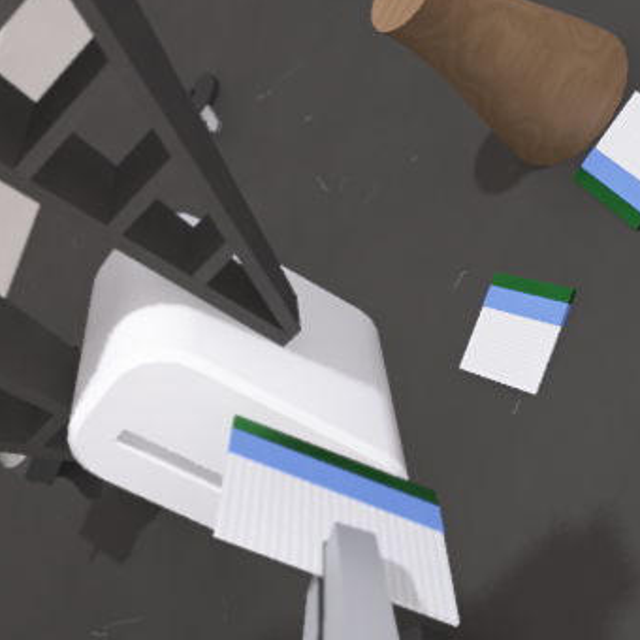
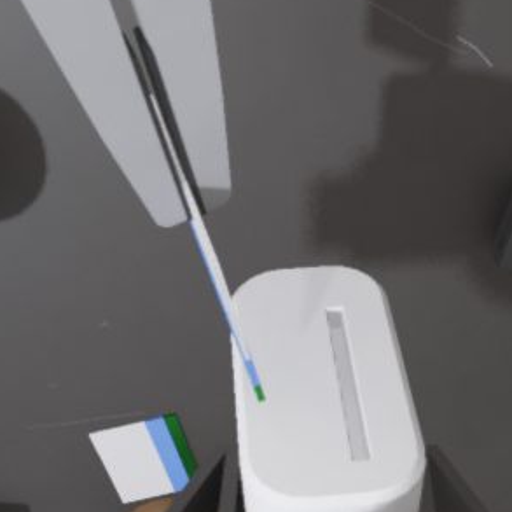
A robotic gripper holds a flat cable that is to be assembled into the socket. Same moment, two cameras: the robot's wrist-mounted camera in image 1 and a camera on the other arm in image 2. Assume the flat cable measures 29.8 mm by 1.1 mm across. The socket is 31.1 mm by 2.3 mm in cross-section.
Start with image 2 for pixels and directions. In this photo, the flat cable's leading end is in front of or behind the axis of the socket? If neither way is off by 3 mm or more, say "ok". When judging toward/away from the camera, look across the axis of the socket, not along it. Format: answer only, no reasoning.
Behind

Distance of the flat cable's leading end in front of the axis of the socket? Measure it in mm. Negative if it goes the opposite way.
-8.0

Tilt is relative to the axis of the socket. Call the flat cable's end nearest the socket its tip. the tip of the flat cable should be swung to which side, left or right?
left

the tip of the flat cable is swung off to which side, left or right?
right

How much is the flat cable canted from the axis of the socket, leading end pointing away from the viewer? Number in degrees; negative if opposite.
12

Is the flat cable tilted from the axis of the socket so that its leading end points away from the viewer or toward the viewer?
Away

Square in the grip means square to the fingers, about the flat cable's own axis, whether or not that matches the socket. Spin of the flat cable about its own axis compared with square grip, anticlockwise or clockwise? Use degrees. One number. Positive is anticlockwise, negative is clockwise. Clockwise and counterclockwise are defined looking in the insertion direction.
-4

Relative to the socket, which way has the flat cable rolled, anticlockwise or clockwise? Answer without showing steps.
Anticlockwise

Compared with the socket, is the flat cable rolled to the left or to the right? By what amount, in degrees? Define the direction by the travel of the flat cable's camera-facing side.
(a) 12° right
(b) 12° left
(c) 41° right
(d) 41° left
a
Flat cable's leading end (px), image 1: (335, 455)
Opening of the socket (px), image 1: (215, 481)
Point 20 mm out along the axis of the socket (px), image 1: (214, 593)
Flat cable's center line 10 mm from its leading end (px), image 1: (336, 495)
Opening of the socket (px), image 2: (347, 377)
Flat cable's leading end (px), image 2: (231, 321)
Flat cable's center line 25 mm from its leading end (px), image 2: (186, 192)
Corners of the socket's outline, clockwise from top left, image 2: (327, 309), (341, 307), (371, 458), (353, 459)
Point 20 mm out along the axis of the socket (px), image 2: (350, 263)
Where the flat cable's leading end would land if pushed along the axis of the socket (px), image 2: (234, 345)
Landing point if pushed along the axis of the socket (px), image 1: (332, 433)

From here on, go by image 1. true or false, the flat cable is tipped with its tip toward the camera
false
